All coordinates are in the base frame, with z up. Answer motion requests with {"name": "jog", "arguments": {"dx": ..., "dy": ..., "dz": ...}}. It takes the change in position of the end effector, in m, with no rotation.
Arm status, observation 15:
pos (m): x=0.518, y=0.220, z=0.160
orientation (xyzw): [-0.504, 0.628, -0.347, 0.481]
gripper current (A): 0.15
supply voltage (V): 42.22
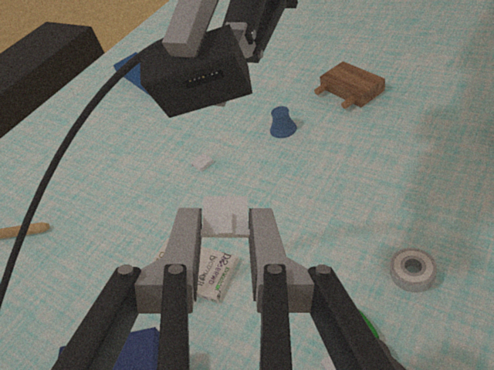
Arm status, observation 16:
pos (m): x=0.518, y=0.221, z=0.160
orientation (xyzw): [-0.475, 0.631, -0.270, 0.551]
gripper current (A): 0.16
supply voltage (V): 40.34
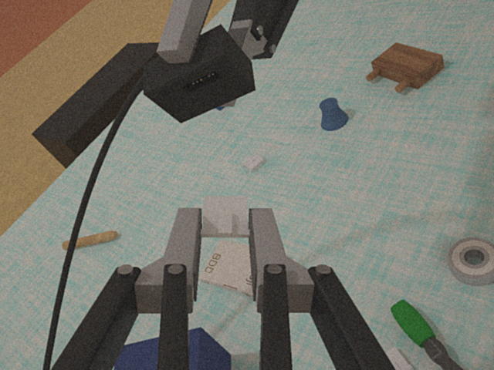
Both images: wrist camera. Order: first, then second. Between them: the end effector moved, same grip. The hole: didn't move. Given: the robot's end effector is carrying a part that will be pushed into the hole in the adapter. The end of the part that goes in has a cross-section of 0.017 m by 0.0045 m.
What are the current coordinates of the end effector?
x=0.518, y=0.221, z=0.160
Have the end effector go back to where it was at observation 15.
{"name": "jog", "arguments": {"dx": 0.000, "dy": -0.001, "dz": 0.000}}
